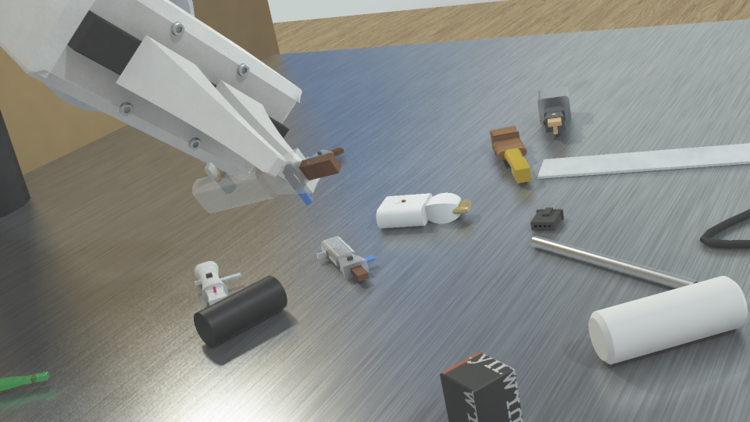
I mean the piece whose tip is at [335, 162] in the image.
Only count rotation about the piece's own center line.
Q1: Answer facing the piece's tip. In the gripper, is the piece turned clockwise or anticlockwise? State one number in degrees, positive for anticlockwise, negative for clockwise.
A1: -25
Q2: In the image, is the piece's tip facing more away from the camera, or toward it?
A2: Toward
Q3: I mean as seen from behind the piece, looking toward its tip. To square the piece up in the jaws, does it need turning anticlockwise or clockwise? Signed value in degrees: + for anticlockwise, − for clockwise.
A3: -25
